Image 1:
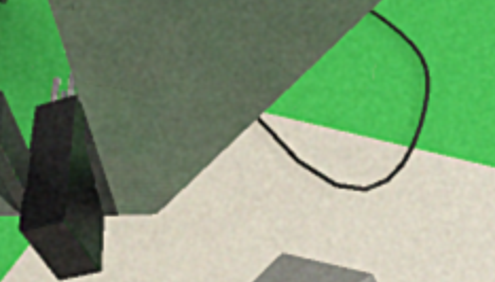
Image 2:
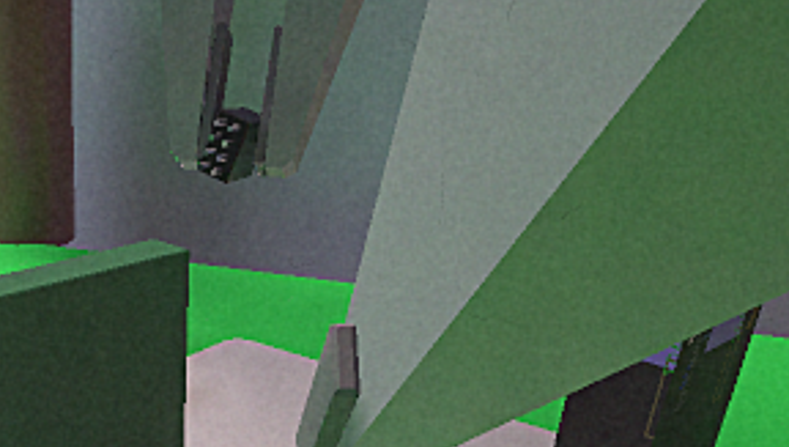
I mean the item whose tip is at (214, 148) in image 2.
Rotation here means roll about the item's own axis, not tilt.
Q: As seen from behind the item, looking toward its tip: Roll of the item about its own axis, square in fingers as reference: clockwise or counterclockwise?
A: Counterclockwise
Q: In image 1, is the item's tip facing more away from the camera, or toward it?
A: Away
